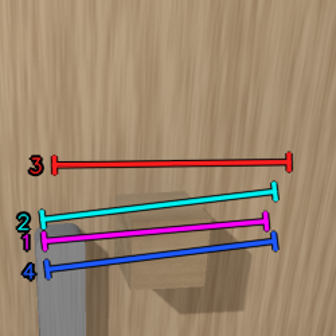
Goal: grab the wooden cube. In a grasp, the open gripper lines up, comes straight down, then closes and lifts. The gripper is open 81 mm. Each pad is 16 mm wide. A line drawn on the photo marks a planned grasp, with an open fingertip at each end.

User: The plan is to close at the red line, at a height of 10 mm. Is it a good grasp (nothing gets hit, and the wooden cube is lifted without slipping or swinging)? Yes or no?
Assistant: No
